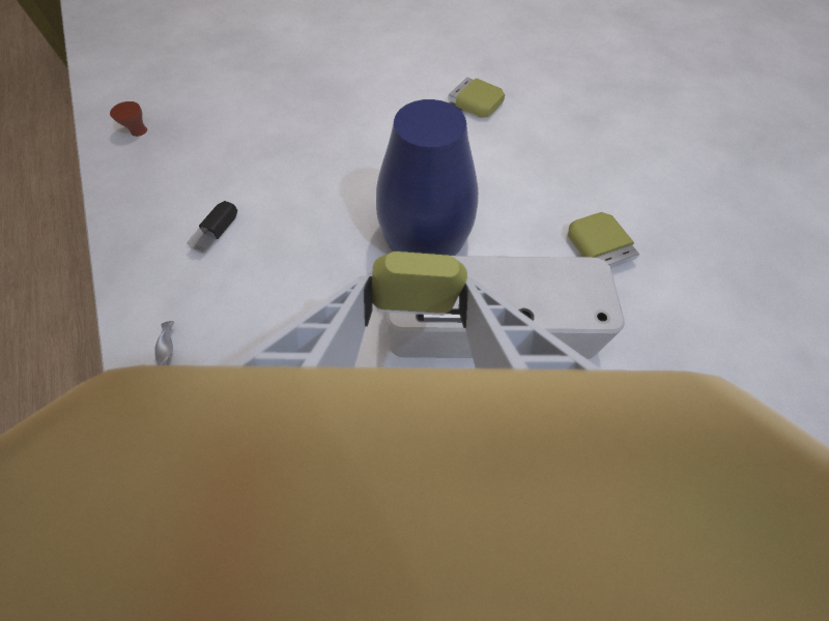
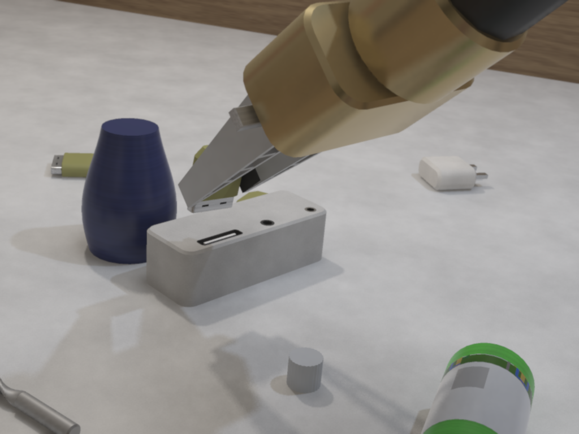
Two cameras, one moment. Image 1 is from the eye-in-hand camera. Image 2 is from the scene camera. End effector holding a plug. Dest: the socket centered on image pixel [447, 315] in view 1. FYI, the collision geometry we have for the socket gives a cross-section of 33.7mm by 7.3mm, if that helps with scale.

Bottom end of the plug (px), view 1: (411, 307)
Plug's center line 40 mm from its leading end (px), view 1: (421, 266)
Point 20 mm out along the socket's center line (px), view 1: (450, 297)
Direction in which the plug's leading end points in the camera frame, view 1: [-0.12, 0.39, 0.91]
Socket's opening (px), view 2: (220, 237)
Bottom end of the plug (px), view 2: (209, 208)
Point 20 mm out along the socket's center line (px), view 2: (221, 209)
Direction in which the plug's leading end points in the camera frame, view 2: [-0.22, 0.90, 0.39]
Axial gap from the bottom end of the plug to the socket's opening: 30 mm
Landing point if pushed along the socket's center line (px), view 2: (207, 251)
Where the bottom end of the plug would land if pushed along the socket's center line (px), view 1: (411, 334)

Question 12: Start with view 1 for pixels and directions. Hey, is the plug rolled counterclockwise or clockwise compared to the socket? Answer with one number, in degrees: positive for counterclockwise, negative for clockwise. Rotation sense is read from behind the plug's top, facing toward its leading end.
0

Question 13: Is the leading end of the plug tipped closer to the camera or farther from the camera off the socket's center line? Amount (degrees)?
Farther, 5°

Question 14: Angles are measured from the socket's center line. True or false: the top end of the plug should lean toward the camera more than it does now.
False

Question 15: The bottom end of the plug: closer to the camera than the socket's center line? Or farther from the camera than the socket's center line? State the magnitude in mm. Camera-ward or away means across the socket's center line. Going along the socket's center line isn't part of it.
Closer, 13 mm

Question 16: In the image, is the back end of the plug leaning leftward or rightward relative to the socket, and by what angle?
Rightward, 7°
